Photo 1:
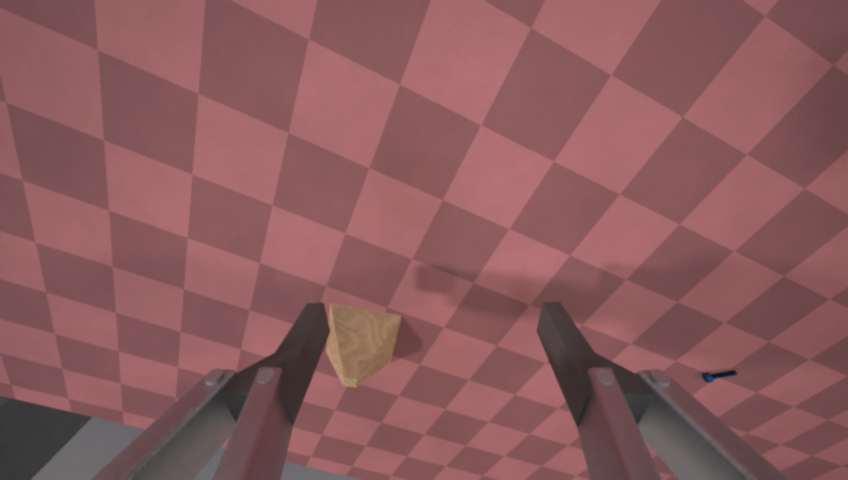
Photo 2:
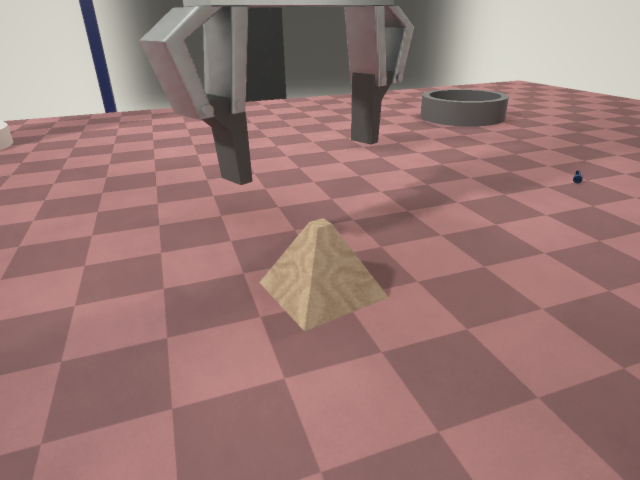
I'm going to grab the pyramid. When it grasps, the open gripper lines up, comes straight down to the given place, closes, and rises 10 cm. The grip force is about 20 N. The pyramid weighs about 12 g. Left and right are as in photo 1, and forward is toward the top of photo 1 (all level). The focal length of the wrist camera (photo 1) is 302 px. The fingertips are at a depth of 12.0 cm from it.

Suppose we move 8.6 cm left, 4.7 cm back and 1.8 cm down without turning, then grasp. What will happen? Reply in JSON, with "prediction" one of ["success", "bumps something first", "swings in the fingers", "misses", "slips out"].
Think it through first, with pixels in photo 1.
Open fingertips: (190, 358) and (347, 358)
Their height above the table: 2.1 cm
Way in: a finger hits the pyramid at (343, 381).
Answer: {"prediction": "bumps something first"}

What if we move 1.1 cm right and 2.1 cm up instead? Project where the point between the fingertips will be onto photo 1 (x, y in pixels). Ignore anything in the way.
(464, 363)

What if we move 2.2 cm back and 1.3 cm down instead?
(431, 333)
